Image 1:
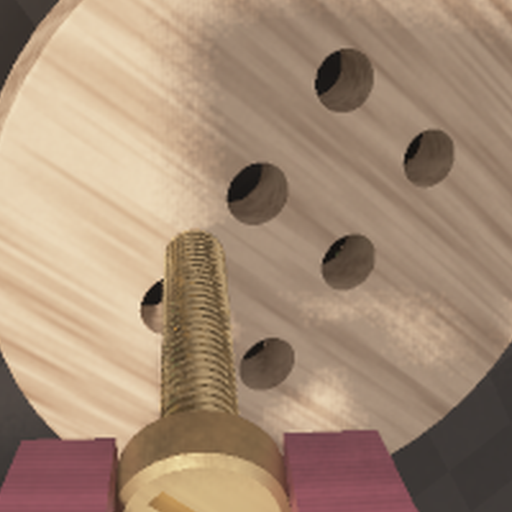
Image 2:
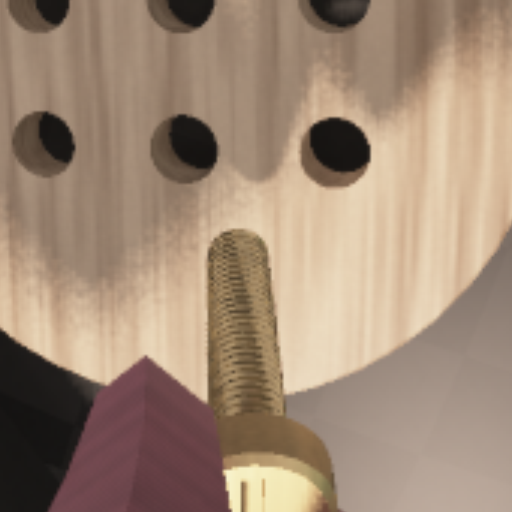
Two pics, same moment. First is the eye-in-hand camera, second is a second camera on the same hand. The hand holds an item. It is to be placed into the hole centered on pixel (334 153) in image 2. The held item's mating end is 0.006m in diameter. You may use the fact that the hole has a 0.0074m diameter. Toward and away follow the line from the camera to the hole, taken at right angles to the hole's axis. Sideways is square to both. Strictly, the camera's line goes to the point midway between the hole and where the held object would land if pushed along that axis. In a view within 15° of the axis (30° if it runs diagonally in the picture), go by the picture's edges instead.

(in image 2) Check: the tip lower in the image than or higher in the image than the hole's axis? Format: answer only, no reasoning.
lower

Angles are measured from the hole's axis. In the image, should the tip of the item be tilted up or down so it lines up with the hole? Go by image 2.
down

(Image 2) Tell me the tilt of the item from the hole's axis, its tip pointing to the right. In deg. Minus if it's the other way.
-14

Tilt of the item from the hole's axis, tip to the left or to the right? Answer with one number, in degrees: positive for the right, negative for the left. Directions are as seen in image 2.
-14

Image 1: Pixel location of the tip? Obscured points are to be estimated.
(194, 255)

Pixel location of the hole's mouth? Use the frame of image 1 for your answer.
(171, 306)

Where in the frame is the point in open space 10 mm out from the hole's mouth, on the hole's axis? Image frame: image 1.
(201, 348)

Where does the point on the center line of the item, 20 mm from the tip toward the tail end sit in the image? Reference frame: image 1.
(198, 373)

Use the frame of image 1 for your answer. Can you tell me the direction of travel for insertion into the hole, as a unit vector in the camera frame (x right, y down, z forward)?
[-0.27, -0.44, 0.86]

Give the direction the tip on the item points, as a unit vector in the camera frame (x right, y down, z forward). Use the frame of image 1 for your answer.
[0.05, -0.51, 0.86]

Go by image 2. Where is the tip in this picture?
(237, 254)

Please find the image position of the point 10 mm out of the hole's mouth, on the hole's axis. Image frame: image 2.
(321, 175)

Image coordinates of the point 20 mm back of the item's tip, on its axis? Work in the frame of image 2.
(244, 376)

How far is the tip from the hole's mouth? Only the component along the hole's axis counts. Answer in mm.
11 mm

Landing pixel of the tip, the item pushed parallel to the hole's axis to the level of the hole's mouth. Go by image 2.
(259, 225)

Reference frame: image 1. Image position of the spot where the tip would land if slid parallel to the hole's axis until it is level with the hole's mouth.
(161, 216)

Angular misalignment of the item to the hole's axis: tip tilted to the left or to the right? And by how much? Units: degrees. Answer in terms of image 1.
right, 17 deg

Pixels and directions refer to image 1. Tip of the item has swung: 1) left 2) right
2
